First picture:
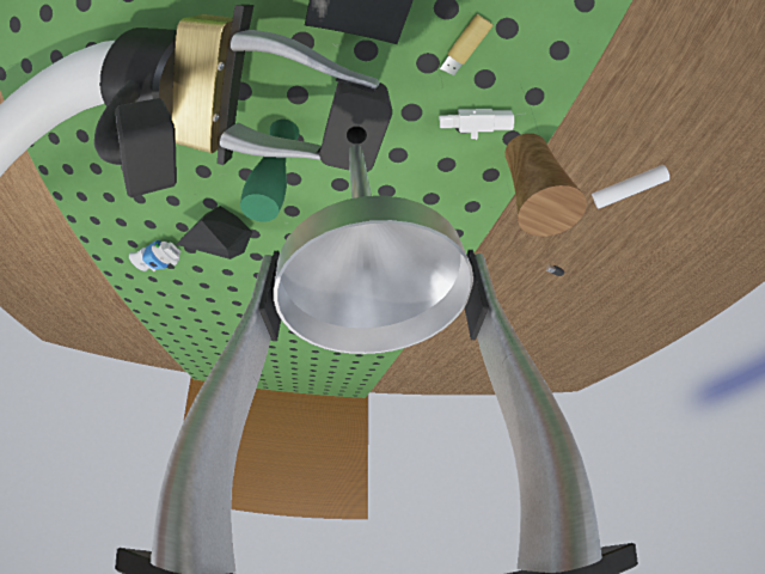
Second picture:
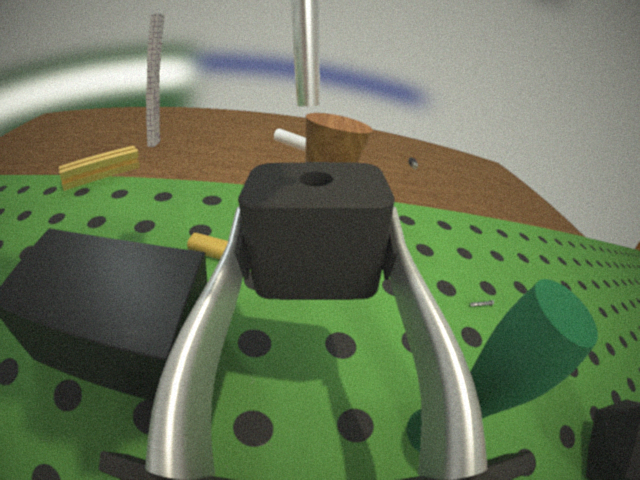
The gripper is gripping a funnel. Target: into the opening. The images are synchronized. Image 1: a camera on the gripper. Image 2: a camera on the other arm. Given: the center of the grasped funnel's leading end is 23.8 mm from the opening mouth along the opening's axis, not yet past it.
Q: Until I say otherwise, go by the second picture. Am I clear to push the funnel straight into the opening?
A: Not yet. Tilt the funnel's rear end 3.6° closer to the camera, pivoting on its tip. Shift the funnel 2 mm right. Then slide it straight in.
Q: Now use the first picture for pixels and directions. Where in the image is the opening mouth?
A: [356, 135]
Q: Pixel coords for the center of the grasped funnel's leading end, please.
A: [355, 150]
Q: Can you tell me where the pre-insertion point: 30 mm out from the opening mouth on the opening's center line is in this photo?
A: [355, 160]
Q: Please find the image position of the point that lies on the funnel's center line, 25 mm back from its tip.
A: [358, 176]
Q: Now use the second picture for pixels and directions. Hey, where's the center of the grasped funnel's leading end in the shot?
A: [308, 105]
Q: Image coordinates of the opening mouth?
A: [316, 178]
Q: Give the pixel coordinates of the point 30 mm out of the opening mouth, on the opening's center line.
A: [316, 83]
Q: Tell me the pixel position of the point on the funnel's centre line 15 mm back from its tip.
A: [306, 53]
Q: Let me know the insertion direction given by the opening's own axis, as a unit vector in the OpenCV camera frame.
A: [0.00, 0.80, 0.60]
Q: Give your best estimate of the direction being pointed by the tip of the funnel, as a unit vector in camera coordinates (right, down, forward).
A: [0.03, 0.84, 0.55]
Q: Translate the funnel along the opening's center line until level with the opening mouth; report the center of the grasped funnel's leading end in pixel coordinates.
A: [309, 179]
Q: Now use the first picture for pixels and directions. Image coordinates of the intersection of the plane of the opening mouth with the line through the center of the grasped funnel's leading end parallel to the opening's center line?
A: [356, 131]
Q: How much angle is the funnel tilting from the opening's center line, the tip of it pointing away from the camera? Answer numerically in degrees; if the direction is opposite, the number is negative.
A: 0.7
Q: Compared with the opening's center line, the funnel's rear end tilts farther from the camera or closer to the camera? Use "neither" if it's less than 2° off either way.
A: neither
